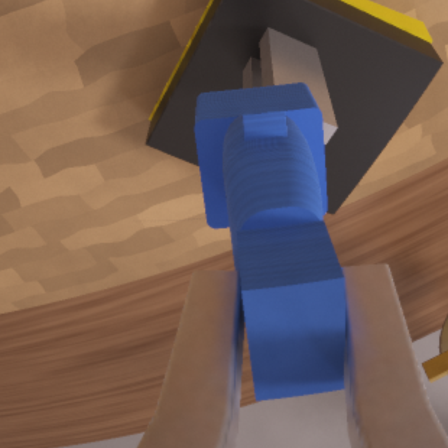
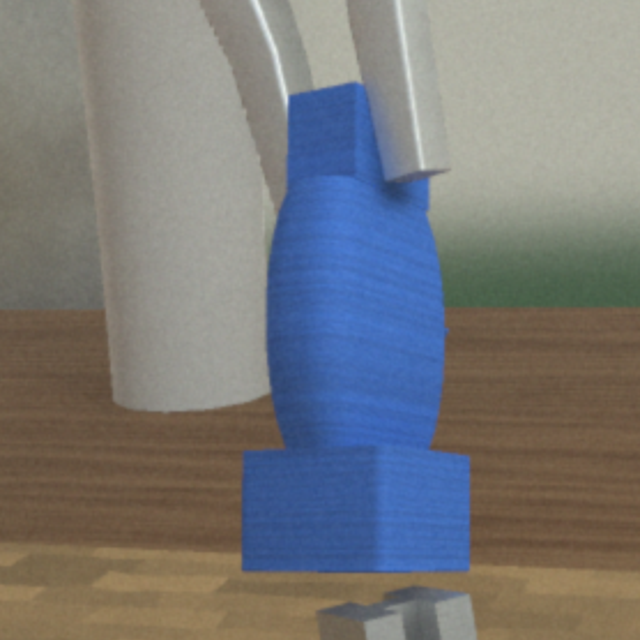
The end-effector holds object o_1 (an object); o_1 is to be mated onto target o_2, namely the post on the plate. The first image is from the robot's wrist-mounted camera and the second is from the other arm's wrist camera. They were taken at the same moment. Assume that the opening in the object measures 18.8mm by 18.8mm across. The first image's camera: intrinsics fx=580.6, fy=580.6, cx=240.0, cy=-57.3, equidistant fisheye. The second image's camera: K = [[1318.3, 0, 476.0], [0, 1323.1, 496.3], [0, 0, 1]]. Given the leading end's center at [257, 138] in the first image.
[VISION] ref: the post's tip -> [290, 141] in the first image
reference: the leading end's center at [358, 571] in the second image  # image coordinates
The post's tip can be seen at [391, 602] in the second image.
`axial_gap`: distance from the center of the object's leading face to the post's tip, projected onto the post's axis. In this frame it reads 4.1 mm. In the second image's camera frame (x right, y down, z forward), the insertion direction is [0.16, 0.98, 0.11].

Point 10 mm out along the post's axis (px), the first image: [293, 165]
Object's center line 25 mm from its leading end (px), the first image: [266, 185]
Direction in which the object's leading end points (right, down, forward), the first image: [-0.05, -0.06, 1.00]
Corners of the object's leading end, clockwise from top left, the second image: [236, 571], [336, 570], [474, 571], [383, 572]
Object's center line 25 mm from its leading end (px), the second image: [359, 410]
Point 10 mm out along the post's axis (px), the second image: [380, 536]
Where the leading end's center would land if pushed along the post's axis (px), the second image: [362, 597]
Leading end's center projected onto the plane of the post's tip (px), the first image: [256, 129]
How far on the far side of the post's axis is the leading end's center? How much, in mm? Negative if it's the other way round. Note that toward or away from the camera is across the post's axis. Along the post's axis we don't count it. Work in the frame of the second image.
8.4
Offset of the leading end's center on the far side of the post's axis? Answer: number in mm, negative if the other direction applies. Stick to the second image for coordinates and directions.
8.4
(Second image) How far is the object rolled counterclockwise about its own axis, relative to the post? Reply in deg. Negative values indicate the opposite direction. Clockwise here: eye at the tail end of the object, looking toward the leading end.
32
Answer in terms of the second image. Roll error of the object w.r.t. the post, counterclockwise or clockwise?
Counterclockwise
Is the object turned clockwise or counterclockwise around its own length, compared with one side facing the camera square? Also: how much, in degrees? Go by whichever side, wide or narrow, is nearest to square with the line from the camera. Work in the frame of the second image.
34° clockwise
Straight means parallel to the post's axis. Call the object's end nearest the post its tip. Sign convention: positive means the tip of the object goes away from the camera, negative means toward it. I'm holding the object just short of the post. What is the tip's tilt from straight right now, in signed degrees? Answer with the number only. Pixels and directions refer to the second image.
-8
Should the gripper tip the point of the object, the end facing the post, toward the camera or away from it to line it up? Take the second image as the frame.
Away from it
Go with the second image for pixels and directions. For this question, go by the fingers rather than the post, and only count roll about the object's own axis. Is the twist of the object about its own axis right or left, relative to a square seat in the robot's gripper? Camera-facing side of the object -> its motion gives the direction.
Right
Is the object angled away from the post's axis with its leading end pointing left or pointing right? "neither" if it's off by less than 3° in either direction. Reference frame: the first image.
Left
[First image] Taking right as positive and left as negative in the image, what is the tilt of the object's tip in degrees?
-4°
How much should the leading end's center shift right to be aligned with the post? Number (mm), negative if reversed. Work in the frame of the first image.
8.1
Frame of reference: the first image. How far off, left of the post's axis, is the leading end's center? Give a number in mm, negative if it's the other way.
8.1
